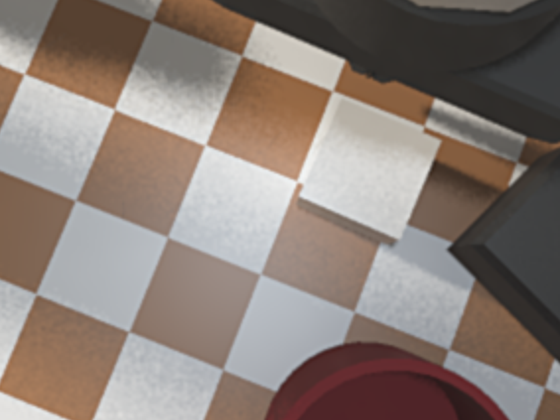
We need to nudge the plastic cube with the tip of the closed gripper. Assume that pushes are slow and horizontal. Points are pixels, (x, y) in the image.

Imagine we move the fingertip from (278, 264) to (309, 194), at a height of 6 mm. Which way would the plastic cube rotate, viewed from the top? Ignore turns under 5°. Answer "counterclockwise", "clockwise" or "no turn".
clockwise
